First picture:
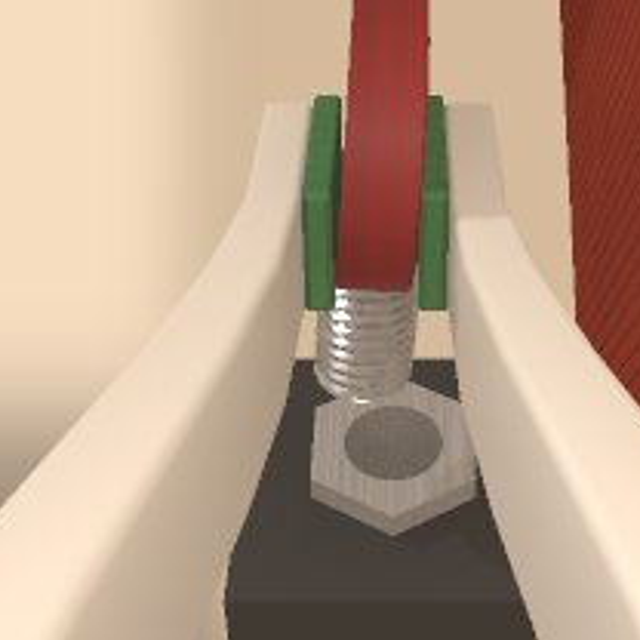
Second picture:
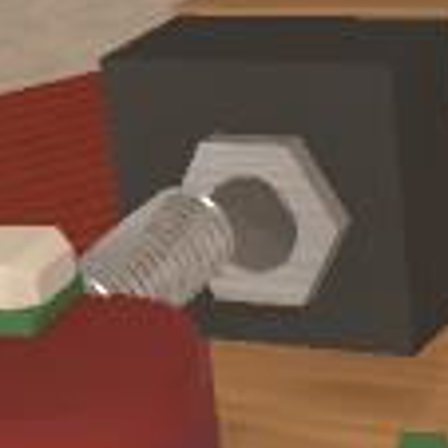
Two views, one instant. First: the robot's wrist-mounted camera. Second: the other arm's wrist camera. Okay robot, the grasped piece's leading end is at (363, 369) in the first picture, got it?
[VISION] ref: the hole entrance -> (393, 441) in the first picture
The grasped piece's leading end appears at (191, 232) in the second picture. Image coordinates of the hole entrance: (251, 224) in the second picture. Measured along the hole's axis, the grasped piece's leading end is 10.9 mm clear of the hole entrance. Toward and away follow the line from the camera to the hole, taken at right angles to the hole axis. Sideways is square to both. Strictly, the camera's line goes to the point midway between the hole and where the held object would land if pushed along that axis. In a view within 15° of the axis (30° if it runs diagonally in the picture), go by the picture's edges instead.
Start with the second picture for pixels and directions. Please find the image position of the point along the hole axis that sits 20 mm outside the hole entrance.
(153, 294)

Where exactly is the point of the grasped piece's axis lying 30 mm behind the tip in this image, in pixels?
(25, 366)

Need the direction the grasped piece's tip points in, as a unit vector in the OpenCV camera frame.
[0.54, -0.46, 0.70]

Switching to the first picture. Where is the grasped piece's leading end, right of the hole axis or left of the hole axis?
left

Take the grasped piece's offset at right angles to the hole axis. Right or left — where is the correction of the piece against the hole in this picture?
Right

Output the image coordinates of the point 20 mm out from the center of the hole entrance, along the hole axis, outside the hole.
(392, 298)

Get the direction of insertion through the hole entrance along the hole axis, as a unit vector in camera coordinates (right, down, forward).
[0.00, 0.83, 0.55]

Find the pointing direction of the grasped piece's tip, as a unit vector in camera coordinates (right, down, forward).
[-0.07, 0.82, 0.57]

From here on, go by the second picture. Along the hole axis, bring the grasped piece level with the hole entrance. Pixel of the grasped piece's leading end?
(243, 196)

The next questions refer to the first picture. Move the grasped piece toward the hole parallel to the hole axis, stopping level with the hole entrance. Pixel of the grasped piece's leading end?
(365, 445)

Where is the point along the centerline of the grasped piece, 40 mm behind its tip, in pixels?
(388, 28)

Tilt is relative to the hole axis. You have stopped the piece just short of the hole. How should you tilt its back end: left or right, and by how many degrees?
Left, 4°

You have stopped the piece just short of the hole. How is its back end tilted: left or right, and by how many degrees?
Right, 4°

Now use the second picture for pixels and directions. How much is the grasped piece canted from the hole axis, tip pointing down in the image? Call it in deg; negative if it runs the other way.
-3
